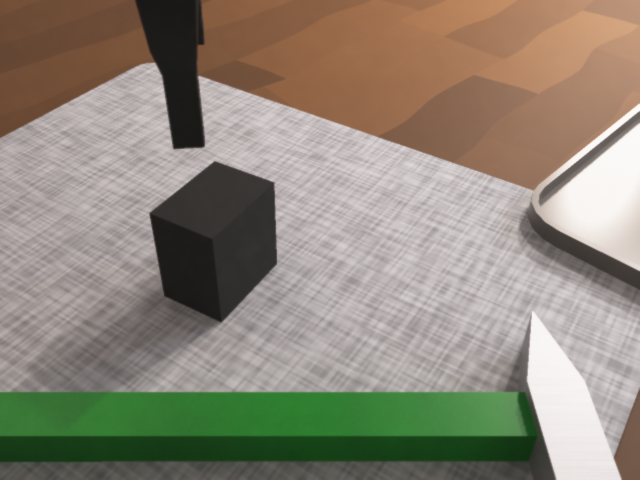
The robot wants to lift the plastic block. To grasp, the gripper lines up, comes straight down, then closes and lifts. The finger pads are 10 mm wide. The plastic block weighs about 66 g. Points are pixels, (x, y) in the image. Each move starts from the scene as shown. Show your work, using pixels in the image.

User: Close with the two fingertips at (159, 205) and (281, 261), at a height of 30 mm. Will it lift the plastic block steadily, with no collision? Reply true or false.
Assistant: Way in: clear.
The fingers overlap it by 19 mm from their tips.
Width at the pads: 32 mm
Once gripped, the pads press on it head-on.
Weight: about 66 g
Center of mass: (218, 240), 1 mm horizontally from the middle of where it's gripped
The pads can hold that.
Answer: true

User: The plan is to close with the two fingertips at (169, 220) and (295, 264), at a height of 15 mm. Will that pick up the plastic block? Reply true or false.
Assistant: Way in: clear.
The fingers overlap it by 33 mm from their tips.
Width at the pads: 32 mm
Once gripped, the pads press on it head-on.
Weight: about 66 g
Center of mass: (218, 240), 10 mm horizontally from the middle of where it's gripped
The pads can hold that.
Answer: true
